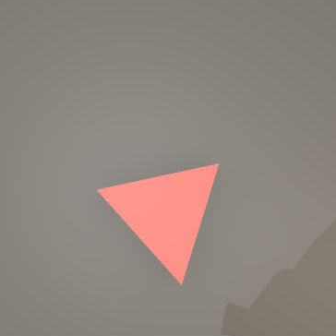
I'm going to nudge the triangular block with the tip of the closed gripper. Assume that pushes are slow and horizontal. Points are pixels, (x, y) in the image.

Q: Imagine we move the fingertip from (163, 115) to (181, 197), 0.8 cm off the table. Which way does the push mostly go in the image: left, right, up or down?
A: down

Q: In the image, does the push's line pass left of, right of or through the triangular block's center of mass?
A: Right of it

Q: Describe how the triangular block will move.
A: It slides, and turns clockwise by about 30° (seen from above).
